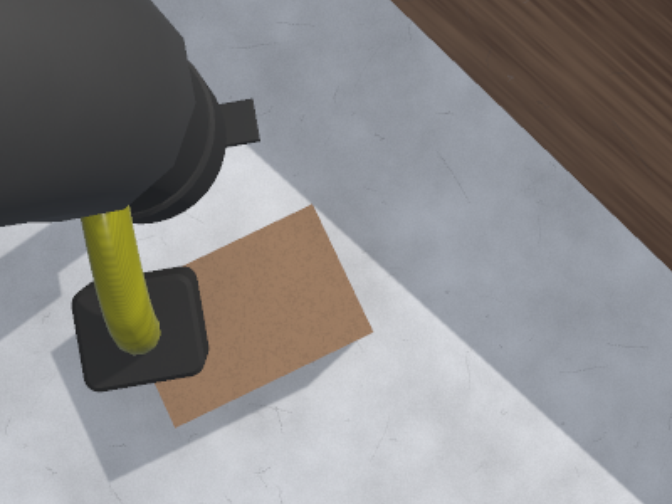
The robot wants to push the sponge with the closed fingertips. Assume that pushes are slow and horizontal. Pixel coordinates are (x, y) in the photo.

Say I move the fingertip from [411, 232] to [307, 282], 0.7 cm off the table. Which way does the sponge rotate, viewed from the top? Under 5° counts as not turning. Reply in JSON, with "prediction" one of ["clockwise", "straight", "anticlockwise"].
{"prediction": "straight"}

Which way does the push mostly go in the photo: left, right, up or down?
left
